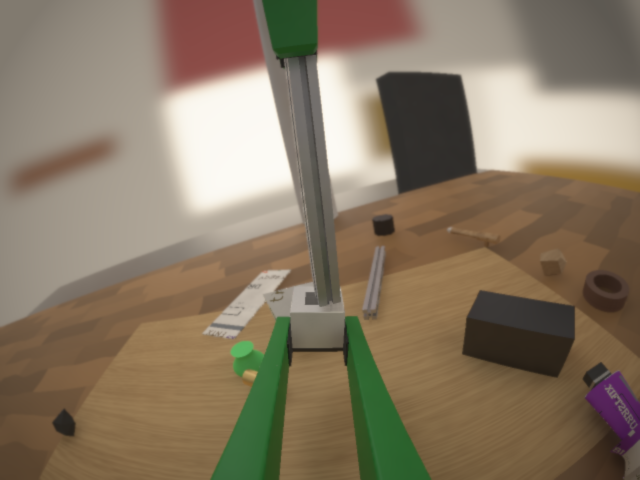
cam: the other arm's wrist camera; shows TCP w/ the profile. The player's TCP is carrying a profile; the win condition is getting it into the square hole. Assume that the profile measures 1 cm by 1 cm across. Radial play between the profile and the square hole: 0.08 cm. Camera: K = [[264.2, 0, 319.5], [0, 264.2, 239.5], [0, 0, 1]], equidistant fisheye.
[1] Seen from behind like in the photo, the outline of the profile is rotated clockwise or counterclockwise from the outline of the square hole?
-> counterclockwise

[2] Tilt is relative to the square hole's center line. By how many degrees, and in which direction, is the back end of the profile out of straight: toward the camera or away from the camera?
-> 5°, toward the camera

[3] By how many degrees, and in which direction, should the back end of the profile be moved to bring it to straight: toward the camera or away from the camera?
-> 5°, away from the camera

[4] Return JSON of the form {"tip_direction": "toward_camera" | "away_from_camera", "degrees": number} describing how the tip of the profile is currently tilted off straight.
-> {"tip_direction": "away_from_camera", "degrees": 5}

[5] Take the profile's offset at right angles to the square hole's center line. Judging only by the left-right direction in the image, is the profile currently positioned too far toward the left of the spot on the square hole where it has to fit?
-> No

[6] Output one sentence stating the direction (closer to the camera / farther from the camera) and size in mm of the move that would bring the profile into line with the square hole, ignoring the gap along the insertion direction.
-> Move it 2.7 mm farther from the camera.

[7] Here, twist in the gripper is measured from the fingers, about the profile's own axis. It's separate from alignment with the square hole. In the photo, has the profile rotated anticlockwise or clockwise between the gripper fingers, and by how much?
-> It has rotated 12° anticlockwise between the fingers.

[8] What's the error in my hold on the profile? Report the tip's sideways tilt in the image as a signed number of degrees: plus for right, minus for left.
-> 6°

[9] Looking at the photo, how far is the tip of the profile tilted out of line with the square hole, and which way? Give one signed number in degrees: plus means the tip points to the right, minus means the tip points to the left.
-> 6°
